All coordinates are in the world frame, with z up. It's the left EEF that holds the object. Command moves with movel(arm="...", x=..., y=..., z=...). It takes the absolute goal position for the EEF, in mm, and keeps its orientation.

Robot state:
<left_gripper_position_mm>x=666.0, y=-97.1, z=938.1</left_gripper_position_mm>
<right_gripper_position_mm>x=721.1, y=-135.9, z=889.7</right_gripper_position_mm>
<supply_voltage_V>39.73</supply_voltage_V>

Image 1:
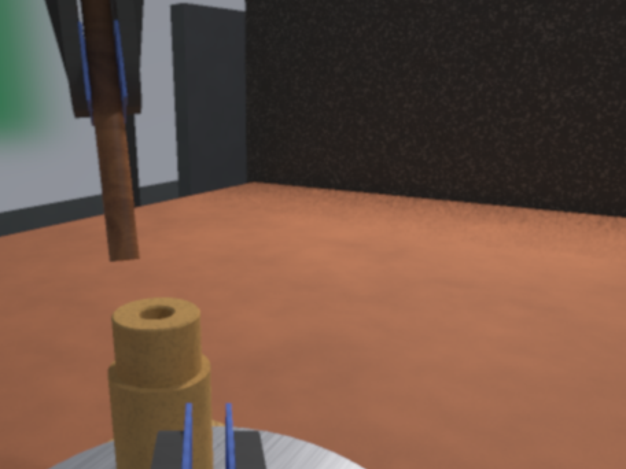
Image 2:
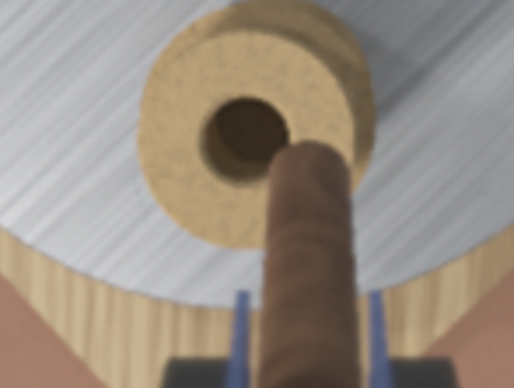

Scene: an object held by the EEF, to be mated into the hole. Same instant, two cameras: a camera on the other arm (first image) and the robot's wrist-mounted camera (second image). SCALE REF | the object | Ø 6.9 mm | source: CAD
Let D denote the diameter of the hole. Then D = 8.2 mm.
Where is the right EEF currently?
x=721.1, y=-135.9, z=889.7
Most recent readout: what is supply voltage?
39.73 V
